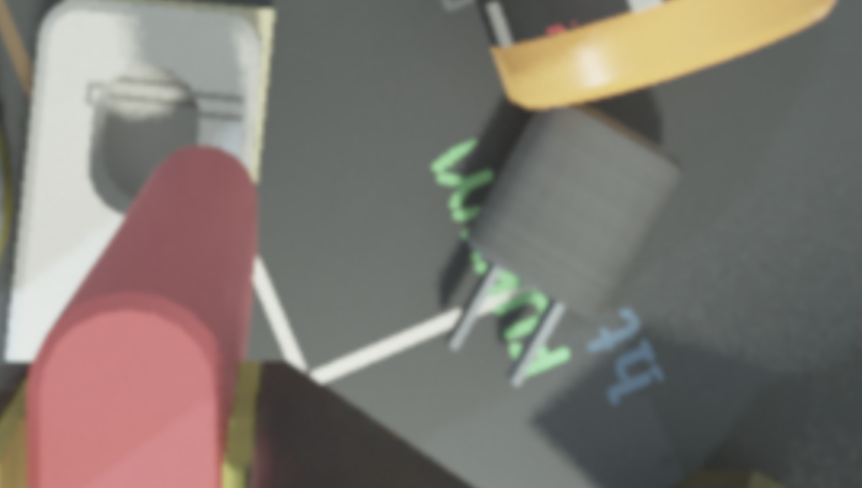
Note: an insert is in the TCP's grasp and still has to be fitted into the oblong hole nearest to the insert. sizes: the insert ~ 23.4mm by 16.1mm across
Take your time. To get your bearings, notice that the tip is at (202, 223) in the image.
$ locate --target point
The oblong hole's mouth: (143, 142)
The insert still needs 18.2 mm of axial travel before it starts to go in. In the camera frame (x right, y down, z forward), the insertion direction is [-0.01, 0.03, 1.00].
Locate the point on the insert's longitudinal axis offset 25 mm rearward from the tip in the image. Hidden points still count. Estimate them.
(191, 256)
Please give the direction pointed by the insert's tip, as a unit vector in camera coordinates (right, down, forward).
[0.00, 0.00, 1.00]
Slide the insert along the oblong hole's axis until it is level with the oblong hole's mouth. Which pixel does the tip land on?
(208, 206)
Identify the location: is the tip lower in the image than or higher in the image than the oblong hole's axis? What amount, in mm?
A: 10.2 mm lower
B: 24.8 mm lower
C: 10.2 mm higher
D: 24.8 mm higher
A
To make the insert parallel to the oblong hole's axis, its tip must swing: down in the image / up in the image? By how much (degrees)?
down, 1°
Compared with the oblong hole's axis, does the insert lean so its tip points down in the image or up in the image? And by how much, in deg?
up, 1°
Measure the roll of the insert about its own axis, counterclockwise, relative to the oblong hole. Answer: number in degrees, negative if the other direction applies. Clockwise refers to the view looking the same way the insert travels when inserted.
6
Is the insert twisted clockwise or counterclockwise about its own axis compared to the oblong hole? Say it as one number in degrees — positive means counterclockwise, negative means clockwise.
6
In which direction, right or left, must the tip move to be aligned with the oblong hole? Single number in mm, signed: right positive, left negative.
-10.3
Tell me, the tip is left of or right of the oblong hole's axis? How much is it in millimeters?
right, 10.3 mm
